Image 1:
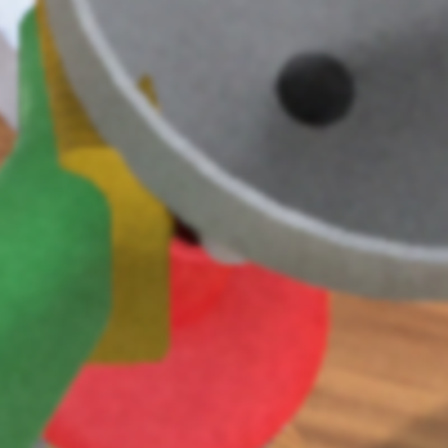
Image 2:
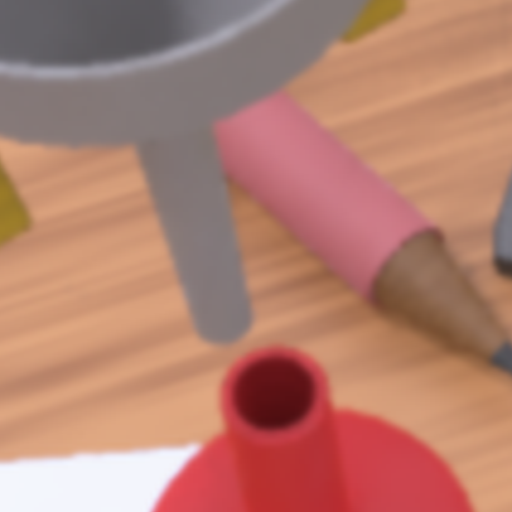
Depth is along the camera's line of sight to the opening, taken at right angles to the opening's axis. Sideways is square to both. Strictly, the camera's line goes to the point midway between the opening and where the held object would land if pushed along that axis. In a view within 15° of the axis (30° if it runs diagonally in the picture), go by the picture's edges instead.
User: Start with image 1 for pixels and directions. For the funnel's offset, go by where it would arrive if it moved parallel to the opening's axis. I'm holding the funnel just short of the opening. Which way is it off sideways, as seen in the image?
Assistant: Right.

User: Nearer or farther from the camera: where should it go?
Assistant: farther

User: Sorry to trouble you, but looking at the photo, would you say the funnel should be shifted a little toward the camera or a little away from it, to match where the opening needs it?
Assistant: away
